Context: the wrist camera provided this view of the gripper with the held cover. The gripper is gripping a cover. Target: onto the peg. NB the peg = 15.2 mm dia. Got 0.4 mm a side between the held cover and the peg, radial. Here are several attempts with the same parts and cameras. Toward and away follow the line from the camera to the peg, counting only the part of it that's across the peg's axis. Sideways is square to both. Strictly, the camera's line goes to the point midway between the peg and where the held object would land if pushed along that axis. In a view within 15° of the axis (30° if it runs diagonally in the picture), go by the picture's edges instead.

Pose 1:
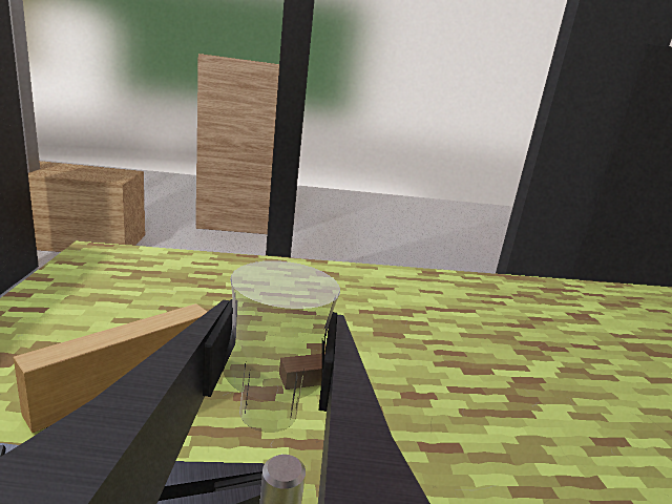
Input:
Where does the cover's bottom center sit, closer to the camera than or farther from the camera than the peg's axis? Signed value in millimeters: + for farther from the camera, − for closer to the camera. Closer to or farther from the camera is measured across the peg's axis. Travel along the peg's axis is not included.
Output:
3

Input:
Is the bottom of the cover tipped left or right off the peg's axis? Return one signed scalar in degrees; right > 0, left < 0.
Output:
-2

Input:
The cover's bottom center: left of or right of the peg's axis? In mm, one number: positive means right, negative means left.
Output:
-7

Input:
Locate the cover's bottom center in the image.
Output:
[268, 412]

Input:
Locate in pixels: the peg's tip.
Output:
[284, 467]

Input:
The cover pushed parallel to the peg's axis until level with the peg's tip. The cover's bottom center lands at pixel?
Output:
[264, 459]

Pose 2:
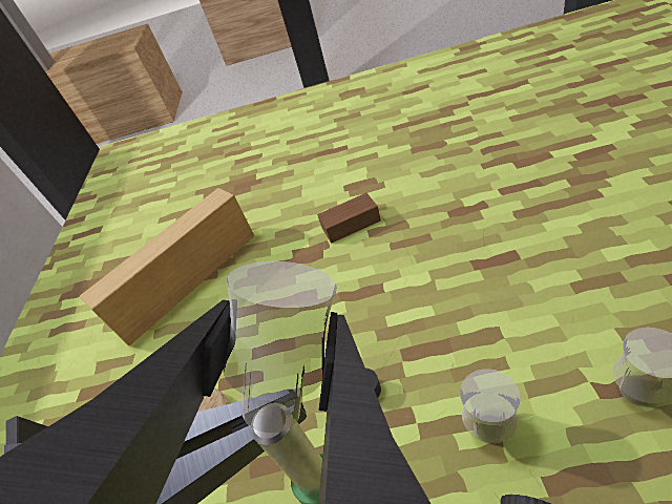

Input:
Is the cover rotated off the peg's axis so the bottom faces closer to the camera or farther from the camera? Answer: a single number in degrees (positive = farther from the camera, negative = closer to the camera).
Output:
-8

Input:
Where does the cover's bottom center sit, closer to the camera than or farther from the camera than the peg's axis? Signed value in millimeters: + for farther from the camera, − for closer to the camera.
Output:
-2

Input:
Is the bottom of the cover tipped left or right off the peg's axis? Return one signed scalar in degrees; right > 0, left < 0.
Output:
-31

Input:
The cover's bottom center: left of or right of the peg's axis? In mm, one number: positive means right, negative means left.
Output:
2

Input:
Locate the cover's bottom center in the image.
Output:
[271, 412]

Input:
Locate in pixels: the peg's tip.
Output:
[269, 421]

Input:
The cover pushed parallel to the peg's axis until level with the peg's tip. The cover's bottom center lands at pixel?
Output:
[277, 420]

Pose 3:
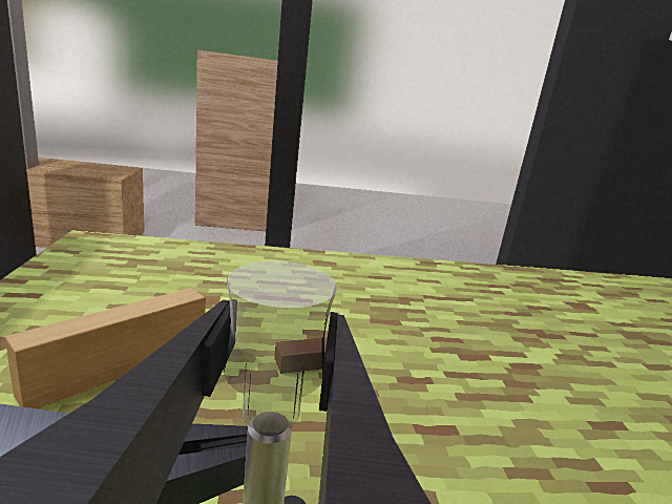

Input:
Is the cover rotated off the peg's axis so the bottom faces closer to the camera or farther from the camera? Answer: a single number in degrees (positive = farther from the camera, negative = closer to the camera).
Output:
0

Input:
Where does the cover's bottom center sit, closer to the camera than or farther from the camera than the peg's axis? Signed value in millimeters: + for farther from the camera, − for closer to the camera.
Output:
0

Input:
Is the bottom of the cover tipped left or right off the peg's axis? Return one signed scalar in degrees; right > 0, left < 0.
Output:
0

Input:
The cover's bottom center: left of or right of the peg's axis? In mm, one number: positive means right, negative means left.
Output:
0

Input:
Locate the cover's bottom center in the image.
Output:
[271, 412]

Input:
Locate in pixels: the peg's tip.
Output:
[270, 423]

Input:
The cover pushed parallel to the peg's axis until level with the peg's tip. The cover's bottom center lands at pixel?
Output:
[270, 423]
